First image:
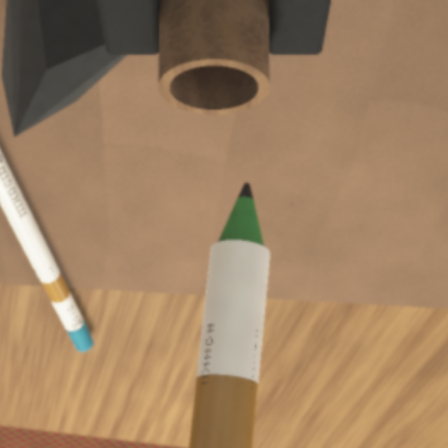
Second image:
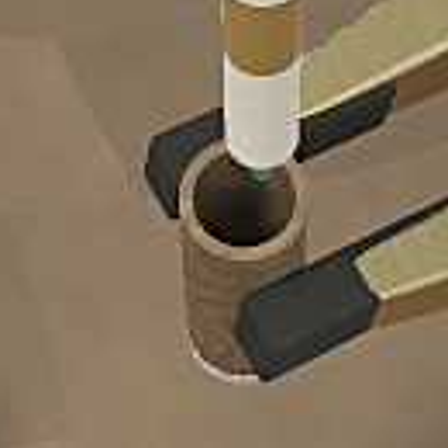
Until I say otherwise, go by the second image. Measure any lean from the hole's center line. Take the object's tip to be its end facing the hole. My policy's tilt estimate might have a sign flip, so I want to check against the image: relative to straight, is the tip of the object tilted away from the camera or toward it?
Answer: The tip is tilted toward the camera.
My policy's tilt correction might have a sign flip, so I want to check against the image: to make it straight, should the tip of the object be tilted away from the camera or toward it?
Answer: The tip should be tilted away from the camera.
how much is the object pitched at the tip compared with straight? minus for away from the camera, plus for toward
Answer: +6.6°
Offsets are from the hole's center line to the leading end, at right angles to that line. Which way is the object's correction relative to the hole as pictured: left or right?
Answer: Left
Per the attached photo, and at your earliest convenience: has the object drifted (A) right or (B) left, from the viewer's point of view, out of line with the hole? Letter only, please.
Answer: A
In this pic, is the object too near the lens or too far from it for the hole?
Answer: Too near
